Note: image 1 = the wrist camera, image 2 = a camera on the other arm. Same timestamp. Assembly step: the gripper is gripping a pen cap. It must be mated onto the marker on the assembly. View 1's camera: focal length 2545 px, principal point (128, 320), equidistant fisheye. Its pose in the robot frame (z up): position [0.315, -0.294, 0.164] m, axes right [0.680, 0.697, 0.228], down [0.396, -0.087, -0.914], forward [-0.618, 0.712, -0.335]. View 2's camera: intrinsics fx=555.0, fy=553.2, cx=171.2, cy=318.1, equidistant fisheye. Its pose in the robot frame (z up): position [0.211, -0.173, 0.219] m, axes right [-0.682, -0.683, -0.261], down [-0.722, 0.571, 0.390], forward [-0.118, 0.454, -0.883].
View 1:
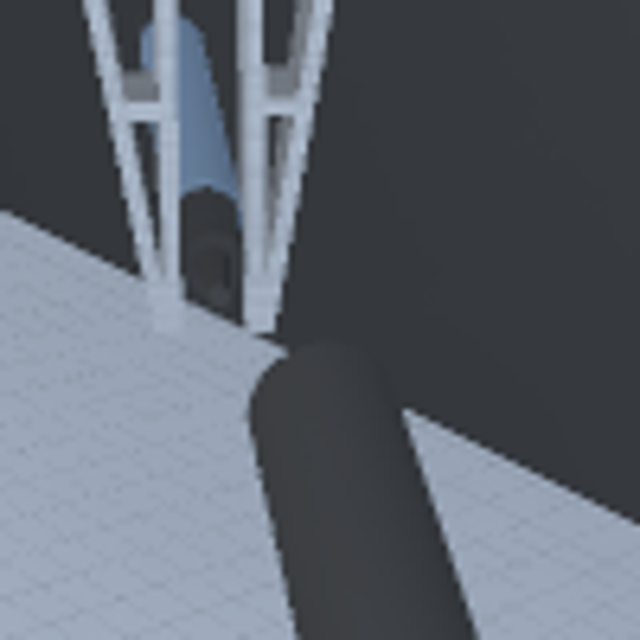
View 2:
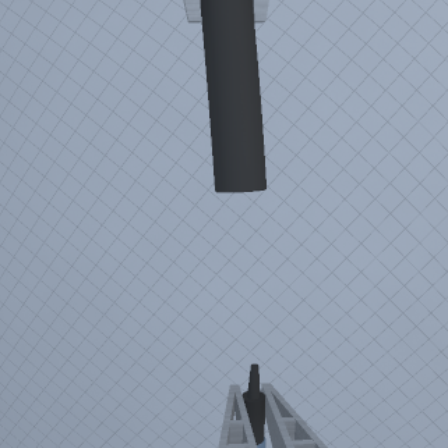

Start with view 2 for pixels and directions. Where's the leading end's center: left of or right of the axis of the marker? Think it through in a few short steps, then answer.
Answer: Leading end at (240, 190), marker at (254, 365)
Gap along the axis ≈ 49.5 mm
Pushed straight on, it lands at (239, 380)
Its miss has a component of 14.9 px left
Scale that way ≈ 3.75 px/mm
Offset = 14.9 / 3.75 = 4.0 mm
Final answer: Left
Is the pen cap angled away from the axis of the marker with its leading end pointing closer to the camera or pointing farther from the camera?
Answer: Closer
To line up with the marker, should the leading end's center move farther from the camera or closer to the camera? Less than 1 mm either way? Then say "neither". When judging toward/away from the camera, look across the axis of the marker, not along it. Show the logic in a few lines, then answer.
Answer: View 2: leading end at (240, 190), marker at (254, 365)
View 1: leading end at (322, 408), marker at (219, 296)
Let g be the gap along the axis, d the offset away from view 2's camera, and s the offset to the right in view 2
s ≈ -4.0 mm
In view 2 it looks 39.2 mm out along the axis: 0.87 g + 0.49 d + 0.01 s = 39.2
In view 1 it looks 10.0 mm out along the axis: 0.33 g + 0.9 d - 0.27 s = 10.0
Solving: g = 49.8 mm, d = -8.4 mm
Final answer: Farther
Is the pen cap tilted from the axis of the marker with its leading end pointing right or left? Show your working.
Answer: Leading end at (240, 190)
30 mm back along its center line: (231, 60)
If it were straight, that would be at (238, 58)
The difference has a component of 7.6 px left
At about 4.55 px/mm, that's 7.6 / 4.55 = 1.7 mm
Its back end leans asin(1.7 / 30) = 3° that way, so its leading end points right
Final answer: Right
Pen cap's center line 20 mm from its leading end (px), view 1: (360, 545)
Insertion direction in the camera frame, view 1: [-0.03, -0.34, 0.94]
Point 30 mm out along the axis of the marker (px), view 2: (257, 261)
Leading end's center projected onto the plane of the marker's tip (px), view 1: (270, 217)
